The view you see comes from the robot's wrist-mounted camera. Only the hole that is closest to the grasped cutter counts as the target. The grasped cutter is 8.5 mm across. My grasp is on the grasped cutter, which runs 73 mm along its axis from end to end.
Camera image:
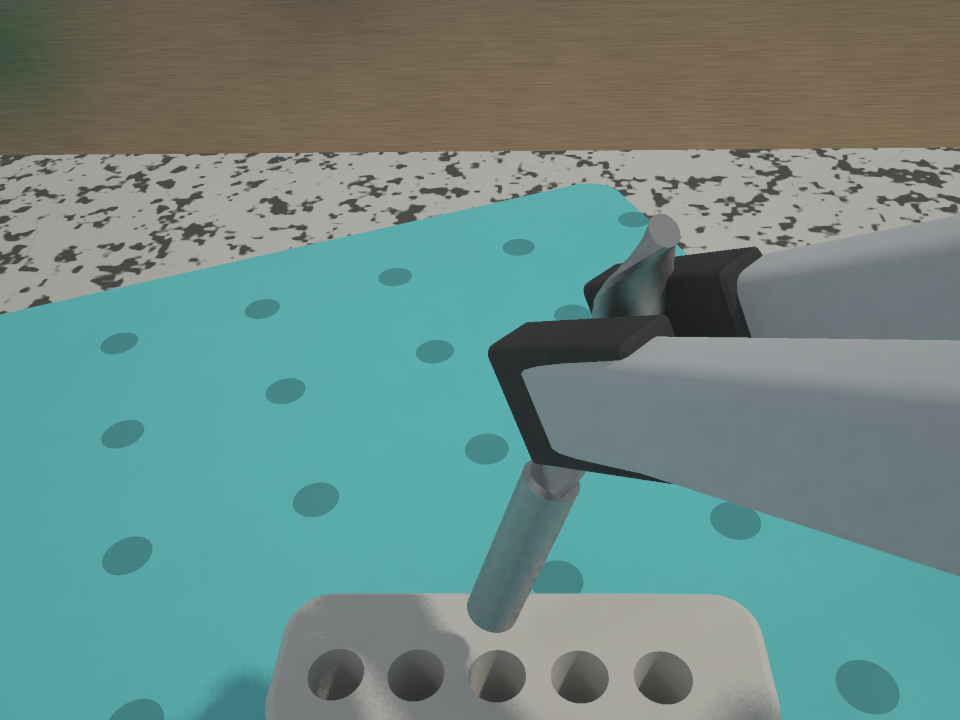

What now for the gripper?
Swing the grasped cutter's upper end 18° left, pivoting on its lower end. Move the grasped cutter 4 mm to the near side. Then slide it straight in.
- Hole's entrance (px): (497, 675)
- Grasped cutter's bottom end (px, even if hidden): (490, 613)
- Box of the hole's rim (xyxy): [468, 650, 525, 702]
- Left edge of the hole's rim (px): (468, 678)
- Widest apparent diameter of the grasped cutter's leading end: 42 px
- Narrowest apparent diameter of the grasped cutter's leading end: 33 px
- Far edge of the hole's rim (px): (495, 650)
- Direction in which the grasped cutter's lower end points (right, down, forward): [-0.26, 0.76, 0.59]
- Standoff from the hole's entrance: 12 mm
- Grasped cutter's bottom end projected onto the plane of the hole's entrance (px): (494, 656)
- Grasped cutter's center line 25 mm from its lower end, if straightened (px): (481, 509)
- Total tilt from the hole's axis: 18°
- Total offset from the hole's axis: 4 mm
